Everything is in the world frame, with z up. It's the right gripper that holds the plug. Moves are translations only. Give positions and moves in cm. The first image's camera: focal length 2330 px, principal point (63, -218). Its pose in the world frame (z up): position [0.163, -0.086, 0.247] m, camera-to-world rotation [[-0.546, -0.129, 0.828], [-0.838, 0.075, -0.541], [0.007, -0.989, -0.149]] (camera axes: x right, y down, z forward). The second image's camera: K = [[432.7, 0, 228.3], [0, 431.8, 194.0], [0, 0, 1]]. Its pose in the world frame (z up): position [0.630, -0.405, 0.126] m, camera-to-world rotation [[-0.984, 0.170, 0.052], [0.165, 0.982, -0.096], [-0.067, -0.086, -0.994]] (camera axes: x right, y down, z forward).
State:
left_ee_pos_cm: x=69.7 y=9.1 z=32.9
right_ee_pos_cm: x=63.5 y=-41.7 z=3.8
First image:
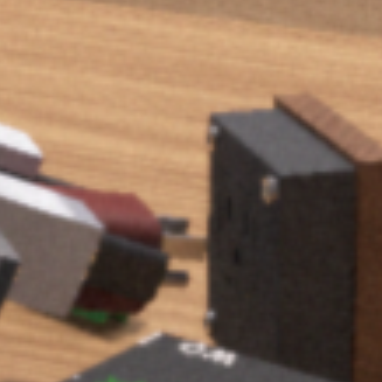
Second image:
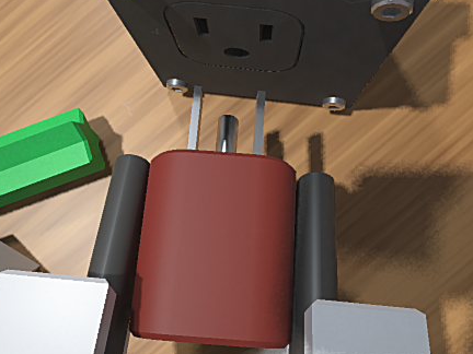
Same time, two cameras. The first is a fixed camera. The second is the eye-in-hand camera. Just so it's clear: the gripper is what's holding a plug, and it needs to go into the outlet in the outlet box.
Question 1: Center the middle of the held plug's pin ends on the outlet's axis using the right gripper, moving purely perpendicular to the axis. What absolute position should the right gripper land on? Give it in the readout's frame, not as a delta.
x=63.5 y=-41.7 z=4.3
